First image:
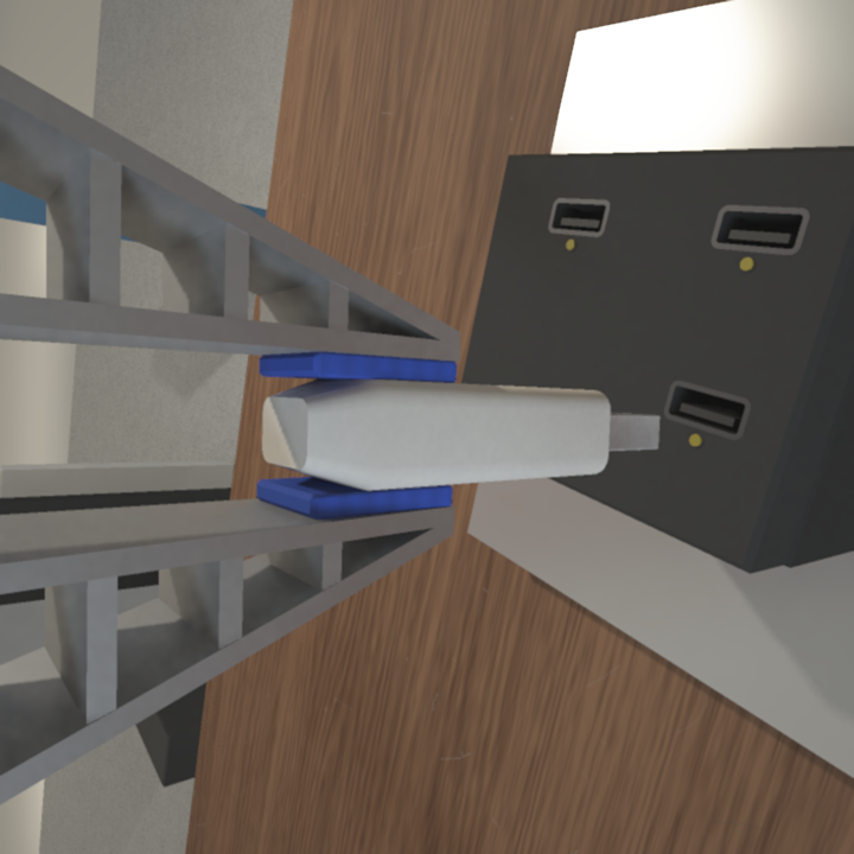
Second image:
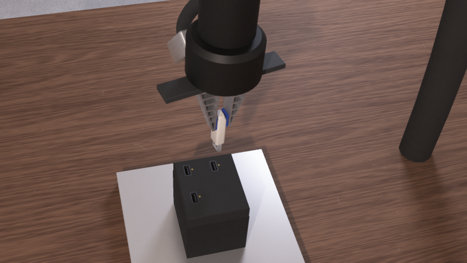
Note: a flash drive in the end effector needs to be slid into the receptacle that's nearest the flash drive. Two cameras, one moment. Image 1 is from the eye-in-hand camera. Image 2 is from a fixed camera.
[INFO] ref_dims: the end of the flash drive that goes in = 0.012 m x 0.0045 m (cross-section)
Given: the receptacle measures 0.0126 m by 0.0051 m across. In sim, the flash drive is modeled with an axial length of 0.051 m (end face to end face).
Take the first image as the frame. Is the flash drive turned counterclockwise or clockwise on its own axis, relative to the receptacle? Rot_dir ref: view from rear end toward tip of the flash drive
counterclockwise
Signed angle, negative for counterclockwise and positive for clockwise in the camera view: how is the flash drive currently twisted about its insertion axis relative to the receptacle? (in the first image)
-13°
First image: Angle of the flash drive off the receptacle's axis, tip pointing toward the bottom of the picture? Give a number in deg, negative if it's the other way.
-1
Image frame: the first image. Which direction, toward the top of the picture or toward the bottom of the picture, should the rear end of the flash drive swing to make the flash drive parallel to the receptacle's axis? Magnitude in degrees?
1 degree up
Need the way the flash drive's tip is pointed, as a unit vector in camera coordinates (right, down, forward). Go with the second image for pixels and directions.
[-0.07, 0.68, 0.73]
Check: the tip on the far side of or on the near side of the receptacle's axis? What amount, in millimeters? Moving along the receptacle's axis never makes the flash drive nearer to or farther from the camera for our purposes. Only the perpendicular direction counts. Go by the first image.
2.1 mm to the near side
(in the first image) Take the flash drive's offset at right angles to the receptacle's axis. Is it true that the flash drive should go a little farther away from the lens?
Yes
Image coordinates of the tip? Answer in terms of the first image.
[621, 429]
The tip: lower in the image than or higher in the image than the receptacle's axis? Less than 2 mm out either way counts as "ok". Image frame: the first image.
lower
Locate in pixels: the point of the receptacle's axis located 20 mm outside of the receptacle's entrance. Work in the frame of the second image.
[214, 153]
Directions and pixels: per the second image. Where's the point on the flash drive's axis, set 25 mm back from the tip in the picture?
[218, 131]
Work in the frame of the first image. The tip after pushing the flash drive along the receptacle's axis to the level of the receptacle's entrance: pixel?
[716, 431]
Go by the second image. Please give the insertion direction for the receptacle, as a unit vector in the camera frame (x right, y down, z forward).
[-0.06, 0.68, 0.73]
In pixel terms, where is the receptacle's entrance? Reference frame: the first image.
[705, 409]
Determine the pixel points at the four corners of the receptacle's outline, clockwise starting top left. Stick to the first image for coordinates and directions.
[675, 384], [746, 404], [736, 435], [667, 413]
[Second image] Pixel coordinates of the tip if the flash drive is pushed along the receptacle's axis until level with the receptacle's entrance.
[215, 163]
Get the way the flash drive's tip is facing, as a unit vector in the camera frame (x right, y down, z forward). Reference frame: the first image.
[0.78, 0.00, 0.62]
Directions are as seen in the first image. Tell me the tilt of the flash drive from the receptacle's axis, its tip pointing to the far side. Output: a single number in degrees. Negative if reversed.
0
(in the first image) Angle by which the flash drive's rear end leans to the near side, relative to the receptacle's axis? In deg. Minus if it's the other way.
0
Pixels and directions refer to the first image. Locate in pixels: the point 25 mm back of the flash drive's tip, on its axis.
[489, 430]
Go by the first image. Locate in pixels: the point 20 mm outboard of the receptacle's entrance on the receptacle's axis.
[633, 405]
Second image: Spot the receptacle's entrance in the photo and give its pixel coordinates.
[213, 166]
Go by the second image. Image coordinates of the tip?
[216, 147]
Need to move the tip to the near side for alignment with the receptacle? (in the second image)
yes
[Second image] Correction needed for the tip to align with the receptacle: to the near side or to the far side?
near side
